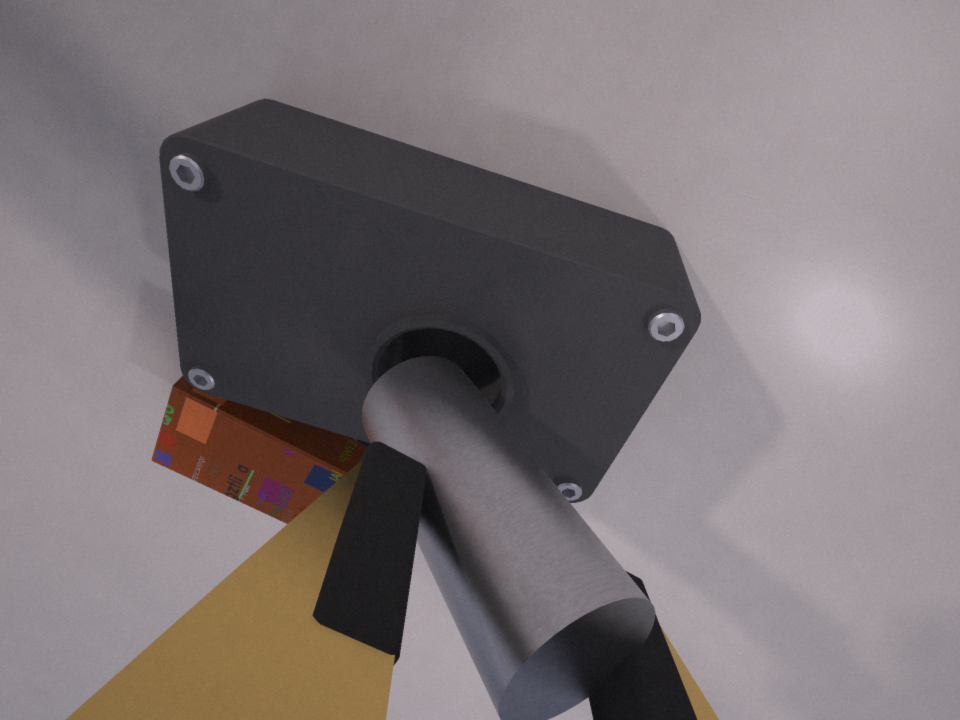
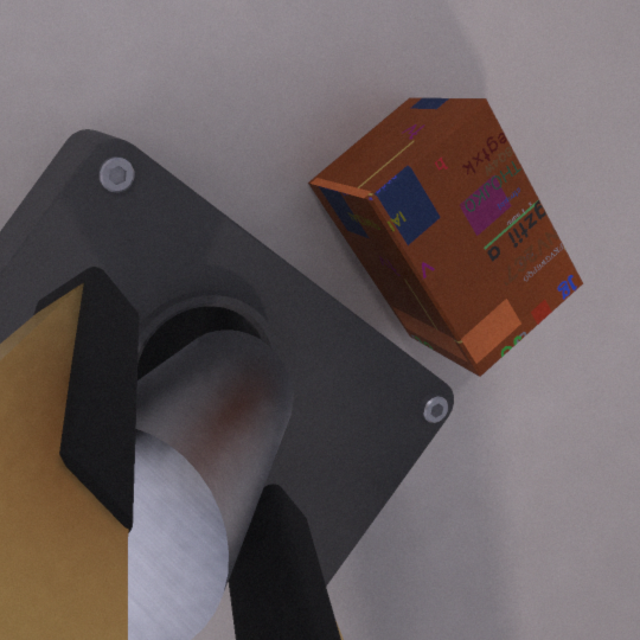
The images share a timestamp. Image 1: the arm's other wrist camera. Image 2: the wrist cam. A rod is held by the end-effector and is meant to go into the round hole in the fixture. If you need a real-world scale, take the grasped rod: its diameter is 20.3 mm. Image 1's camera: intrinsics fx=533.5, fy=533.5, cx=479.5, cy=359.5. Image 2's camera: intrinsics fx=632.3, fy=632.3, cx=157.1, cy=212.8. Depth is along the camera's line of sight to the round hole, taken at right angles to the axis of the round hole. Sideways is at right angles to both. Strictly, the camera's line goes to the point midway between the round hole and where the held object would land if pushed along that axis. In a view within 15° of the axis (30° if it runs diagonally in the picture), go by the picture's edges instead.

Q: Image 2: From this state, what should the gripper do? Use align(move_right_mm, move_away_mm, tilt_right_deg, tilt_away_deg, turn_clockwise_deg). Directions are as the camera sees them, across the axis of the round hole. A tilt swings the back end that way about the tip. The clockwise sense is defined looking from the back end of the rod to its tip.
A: align(-1.5, -1.9, 19, 30, 0)
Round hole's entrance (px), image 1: [438, 384]
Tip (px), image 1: [417, 405]
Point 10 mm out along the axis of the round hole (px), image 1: [425, 421]
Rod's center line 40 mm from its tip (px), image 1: [533, 589]
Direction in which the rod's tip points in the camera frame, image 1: [-0.44, -0.50, 0.75]
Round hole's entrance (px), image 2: [204, 374]
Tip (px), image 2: [230, 392]
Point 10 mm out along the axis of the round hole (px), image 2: [225, 401]
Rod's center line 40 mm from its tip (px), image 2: [151, 493]
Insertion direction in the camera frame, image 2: [-0.26, -0.18, 0.95]
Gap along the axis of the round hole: 0.006 m
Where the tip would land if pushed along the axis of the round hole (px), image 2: [217, 376]
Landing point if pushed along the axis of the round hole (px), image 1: [425, 384]
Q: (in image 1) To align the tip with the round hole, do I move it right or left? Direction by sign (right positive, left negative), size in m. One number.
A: 0.002
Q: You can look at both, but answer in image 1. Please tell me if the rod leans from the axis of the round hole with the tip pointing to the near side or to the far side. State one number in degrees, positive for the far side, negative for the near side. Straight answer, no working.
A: 14
